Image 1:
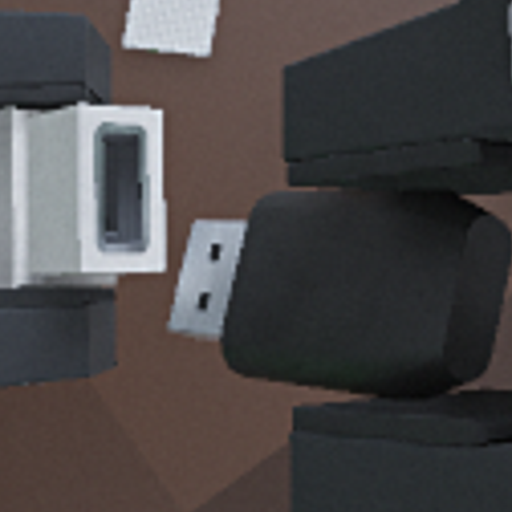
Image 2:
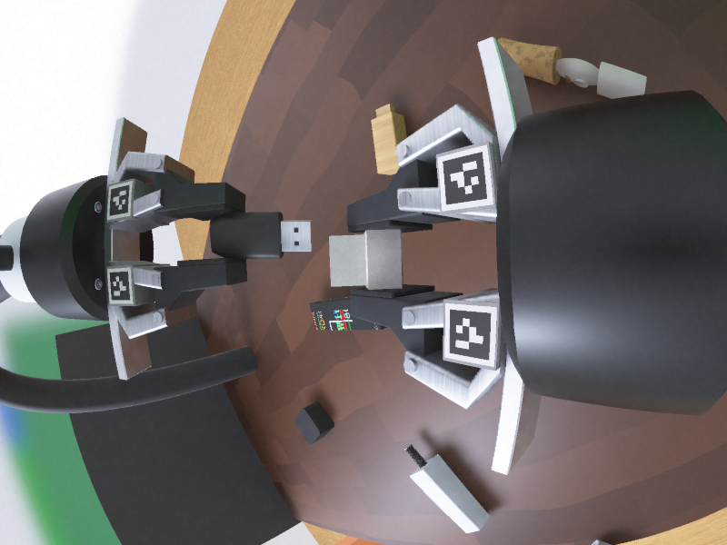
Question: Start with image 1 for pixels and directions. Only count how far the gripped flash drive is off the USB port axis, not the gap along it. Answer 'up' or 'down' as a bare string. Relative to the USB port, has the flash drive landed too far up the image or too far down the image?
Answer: down

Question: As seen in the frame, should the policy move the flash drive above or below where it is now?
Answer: Above

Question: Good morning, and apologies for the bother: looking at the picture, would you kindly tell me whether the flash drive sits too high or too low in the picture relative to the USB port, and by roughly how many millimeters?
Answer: Too low, by 10.8 mm

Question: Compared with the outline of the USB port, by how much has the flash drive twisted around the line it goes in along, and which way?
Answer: Clockwise, 15.7°.

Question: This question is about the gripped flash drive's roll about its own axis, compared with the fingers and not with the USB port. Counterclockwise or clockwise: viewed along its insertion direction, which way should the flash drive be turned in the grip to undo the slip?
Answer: It should be turned counterclockwise in the grip.

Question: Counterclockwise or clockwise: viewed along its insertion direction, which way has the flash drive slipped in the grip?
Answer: It has slipped clockwise in the grip.

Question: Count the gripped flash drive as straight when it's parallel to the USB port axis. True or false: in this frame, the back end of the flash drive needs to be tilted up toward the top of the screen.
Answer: True

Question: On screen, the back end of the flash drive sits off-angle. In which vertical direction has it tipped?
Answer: Down

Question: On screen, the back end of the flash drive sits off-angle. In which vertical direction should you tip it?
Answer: Up

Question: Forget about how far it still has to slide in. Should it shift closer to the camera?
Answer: Yes
